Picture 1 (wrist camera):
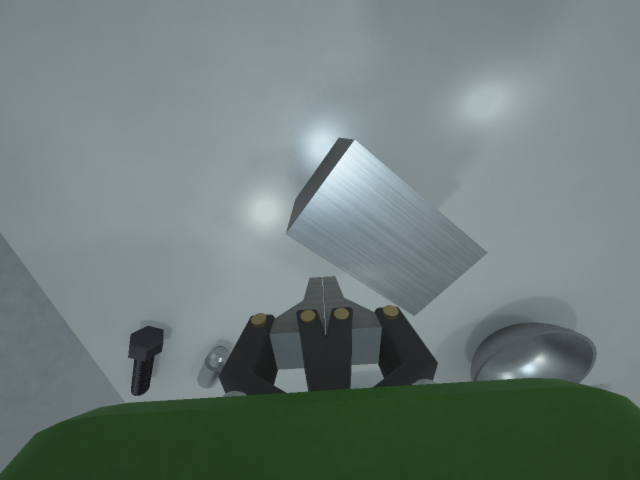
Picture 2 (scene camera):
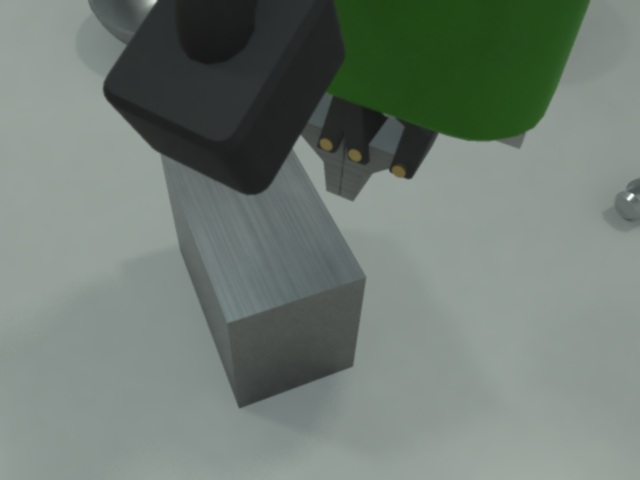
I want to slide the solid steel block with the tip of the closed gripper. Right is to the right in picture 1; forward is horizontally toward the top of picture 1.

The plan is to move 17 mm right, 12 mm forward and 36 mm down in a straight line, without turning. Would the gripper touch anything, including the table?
Yes
